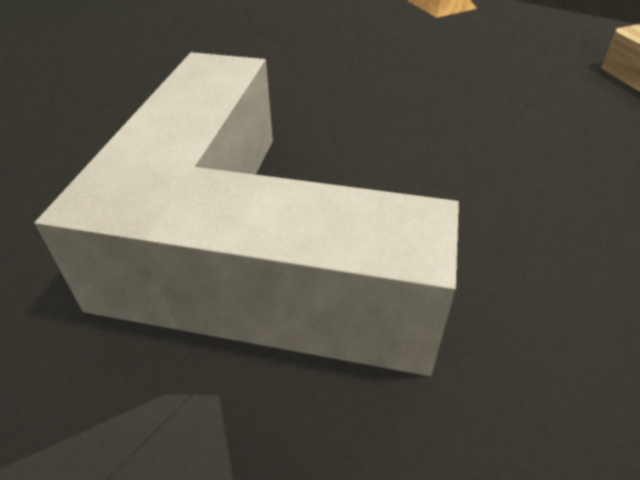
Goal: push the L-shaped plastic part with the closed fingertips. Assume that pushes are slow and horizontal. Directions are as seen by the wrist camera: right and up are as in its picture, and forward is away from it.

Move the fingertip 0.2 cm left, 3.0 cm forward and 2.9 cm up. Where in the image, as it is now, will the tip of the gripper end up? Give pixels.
(214, 259)

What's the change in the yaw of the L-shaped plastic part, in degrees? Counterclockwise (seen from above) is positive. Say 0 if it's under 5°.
0

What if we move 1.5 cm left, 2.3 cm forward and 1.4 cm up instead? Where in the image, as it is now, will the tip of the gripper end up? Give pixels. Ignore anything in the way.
(156, 321)

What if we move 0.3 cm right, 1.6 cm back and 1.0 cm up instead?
(189, 375)
